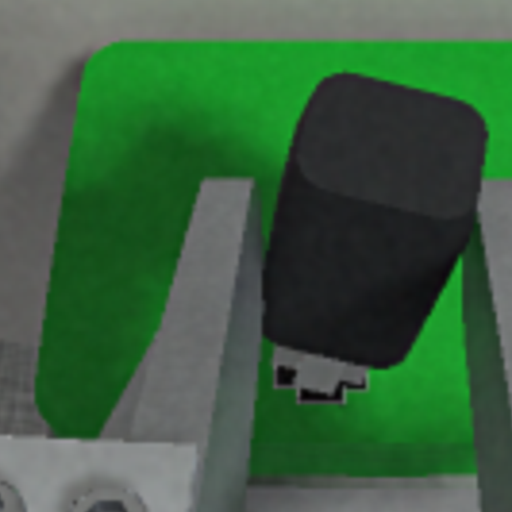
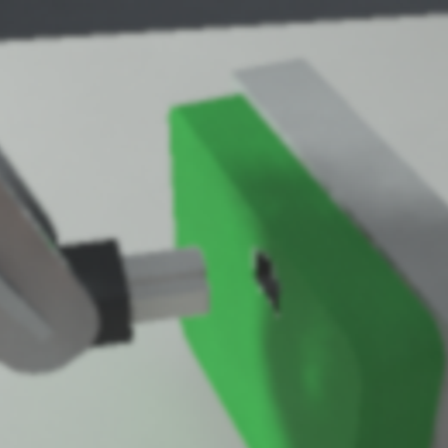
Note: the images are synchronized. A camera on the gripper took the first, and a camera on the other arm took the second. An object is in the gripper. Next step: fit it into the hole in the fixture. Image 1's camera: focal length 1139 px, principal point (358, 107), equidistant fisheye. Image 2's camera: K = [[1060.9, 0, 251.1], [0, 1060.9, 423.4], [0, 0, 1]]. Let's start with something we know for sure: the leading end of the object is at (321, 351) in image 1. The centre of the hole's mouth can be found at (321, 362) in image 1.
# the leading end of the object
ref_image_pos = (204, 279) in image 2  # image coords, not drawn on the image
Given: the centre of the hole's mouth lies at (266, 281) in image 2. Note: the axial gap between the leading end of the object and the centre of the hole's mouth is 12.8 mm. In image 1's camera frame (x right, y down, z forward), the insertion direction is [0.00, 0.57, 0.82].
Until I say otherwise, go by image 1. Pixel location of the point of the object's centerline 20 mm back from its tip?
(345, 285)
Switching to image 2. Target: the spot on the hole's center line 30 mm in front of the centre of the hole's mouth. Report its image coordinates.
(119, 317)
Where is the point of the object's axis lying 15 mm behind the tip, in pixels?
(126, 290)
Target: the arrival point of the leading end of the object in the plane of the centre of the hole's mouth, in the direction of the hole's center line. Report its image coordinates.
(265, 264)
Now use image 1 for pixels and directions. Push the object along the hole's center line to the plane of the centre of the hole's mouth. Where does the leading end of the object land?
(324, 386)
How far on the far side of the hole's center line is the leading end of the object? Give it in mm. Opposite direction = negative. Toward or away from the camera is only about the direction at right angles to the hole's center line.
-3.6
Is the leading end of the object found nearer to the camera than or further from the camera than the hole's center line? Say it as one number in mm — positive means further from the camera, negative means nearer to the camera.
-3.6
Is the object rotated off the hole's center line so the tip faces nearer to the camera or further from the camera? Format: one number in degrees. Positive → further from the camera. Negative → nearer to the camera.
1
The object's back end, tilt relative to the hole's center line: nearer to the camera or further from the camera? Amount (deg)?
1 degree nearer
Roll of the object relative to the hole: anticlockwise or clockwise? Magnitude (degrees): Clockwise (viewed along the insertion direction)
10 degrees clockwise
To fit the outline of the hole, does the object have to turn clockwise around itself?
no
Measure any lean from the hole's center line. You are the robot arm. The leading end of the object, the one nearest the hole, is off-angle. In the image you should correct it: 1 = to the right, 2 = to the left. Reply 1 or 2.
1
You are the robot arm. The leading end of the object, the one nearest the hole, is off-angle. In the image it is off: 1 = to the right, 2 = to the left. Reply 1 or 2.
2
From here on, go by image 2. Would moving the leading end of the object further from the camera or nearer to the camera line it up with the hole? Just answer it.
further
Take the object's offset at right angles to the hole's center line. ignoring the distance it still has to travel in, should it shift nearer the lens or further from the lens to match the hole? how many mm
further from the lens, 1.8 mm
